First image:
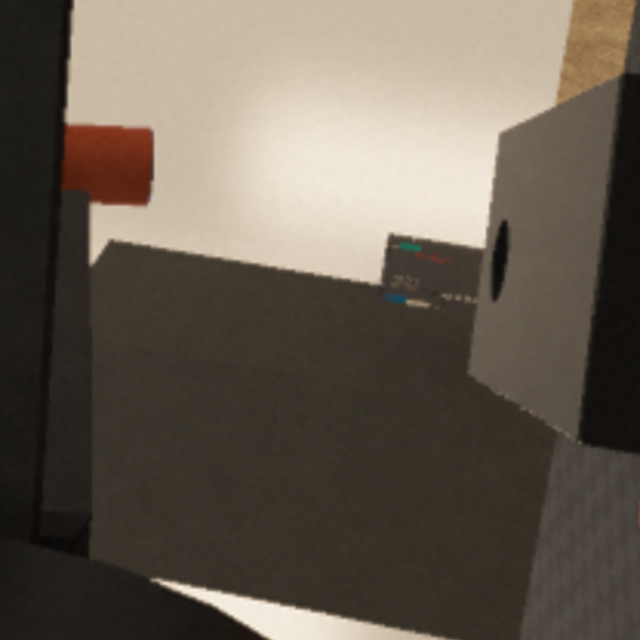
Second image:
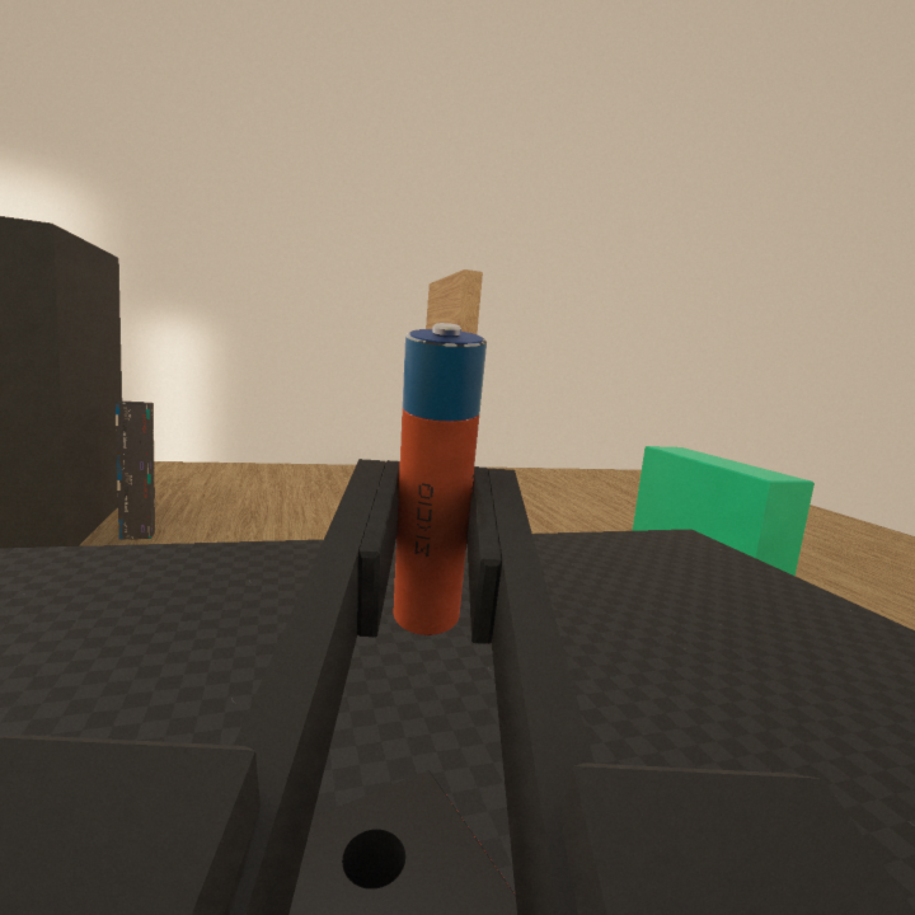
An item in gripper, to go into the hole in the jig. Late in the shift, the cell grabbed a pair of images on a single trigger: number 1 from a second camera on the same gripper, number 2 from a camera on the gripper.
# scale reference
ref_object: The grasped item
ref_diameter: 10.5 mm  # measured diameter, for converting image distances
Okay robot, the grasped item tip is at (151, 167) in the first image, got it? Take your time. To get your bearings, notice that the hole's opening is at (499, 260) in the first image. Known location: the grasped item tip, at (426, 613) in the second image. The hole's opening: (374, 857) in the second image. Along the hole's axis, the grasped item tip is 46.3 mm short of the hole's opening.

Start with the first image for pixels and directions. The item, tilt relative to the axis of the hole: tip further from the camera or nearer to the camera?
further
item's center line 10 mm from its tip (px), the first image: (75, 163)
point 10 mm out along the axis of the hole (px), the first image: (421, 247)
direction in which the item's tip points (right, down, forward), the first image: [1.00, 0.06, 0.05]
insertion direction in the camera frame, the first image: [0.98, 0.15, -0.14]
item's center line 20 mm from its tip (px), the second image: (434, 502)
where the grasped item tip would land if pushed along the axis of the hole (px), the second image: (406, 860)
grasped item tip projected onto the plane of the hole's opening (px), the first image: (508, 224)
